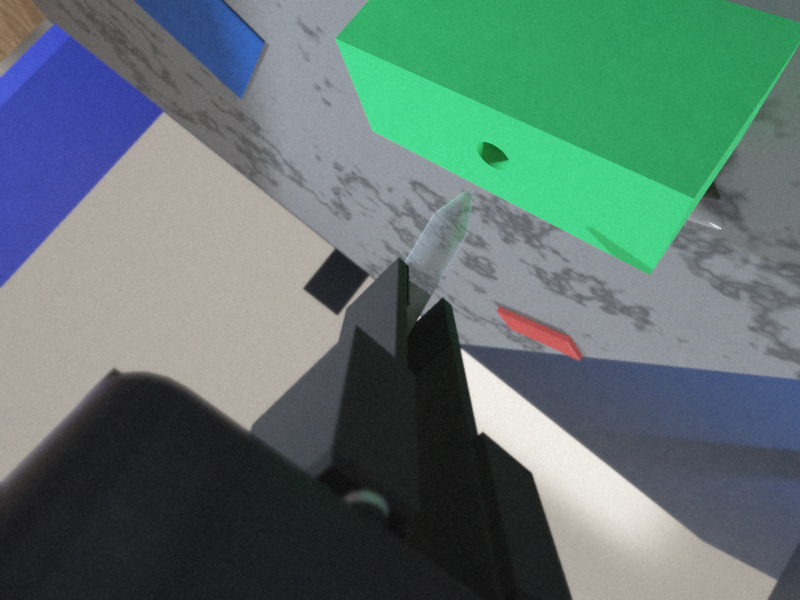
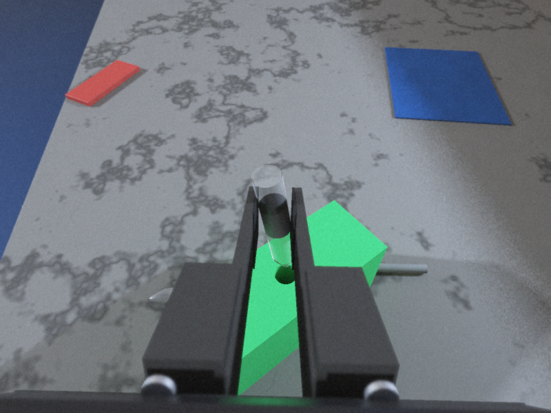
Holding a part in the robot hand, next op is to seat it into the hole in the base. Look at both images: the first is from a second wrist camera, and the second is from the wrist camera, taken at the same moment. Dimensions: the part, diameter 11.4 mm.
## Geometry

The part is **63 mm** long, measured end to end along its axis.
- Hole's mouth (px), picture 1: [493, 156]
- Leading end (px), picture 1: [468, 194]
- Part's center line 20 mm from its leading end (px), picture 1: [433, 252]
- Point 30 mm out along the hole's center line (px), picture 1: [435, 231]
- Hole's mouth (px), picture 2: [285, 274]
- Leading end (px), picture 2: [286, 264]
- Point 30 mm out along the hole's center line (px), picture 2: [286, 243]
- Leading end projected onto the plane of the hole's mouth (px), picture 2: [285, 280]
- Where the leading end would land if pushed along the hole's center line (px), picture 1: [499, 154]
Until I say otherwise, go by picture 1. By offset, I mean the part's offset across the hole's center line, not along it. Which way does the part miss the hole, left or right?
right
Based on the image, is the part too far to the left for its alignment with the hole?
No
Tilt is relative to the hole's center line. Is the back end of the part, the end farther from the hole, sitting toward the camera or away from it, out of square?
Away from it
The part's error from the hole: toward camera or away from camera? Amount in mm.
Toward camera, 3.4 mm.
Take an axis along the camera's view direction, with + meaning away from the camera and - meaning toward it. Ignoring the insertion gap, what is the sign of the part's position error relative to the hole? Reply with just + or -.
-
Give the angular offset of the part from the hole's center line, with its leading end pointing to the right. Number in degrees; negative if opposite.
-7
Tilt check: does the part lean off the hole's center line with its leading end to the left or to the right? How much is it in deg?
7 degrees left
